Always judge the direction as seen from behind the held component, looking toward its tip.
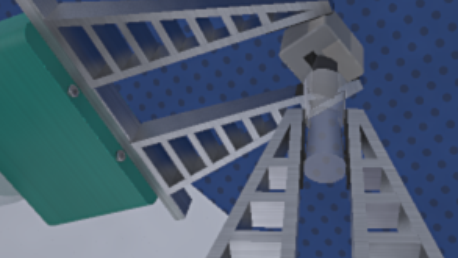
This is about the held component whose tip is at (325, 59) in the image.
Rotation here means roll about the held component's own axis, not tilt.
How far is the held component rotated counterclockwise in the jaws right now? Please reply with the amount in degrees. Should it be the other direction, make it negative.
-21

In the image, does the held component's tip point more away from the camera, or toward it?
Away
